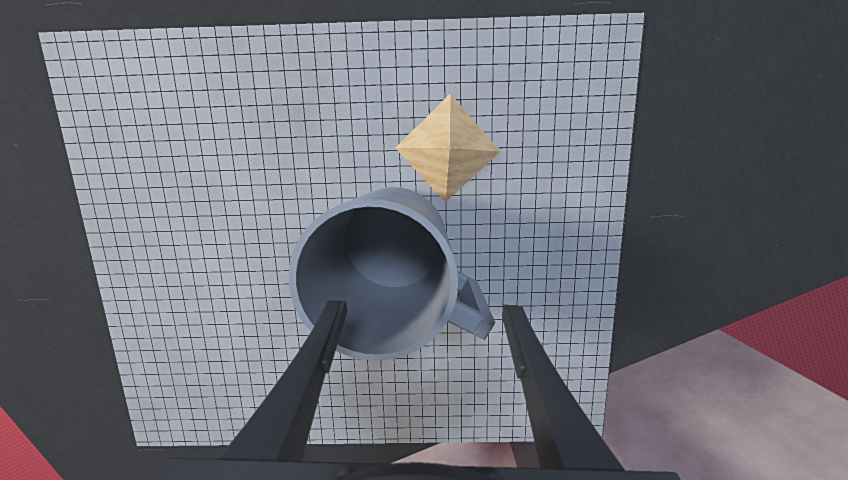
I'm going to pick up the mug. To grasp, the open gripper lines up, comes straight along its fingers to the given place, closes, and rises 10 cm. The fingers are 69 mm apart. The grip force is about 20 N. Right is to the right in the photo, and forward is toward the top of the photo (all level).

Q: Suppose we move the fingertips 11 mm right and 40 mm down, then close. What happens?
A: It's held firmly, and lifts cleanly.

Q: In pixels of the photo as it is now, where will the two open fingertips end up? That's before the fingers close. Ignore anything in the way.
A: (382, 277) and (505, 280)

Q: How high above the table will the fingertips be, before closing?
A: 81 mm

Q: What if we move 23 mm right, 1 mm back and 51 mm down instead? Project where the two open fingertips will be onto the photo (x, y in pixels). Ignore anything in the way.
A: (405, 272) and (522, 275)

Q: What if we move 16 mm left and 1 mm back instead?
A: (310, 307) and (465, 311)

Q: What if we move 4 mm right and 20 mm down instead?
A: (364, 289) and (502, 293)

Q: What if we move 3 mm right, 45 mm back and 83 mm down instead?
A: (382, 318) and (478, 320)

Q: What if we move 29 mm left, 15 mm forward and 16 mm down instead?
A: (293, 263) and (437, 266)

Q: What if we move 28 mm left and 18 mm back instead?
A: (287, 341) and (438, 345)
